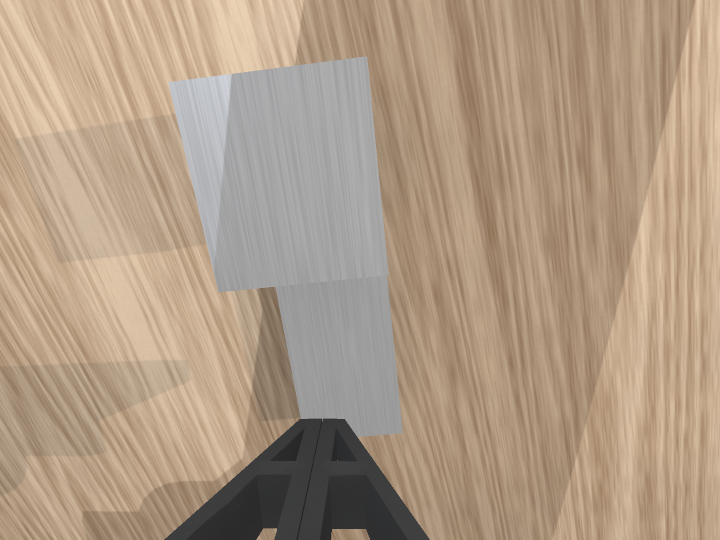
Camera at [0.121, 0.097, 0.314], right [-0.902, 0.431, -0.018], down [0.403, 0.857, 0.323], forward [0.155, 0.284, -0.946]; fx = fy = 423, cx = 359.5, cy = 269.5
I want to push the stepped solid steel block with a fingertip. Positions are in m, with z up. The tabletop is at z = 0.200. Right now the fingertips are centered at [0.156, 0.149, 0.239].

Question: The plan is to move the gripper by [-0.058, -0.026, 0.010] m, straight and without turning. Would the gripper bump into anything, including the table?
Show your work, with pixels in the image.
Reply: Path of the gripper's tip: [323, 432] to [574, 219]
Height above the table: 0.039 m to 0.050 m
Nothing is in the way.
Answer: No.
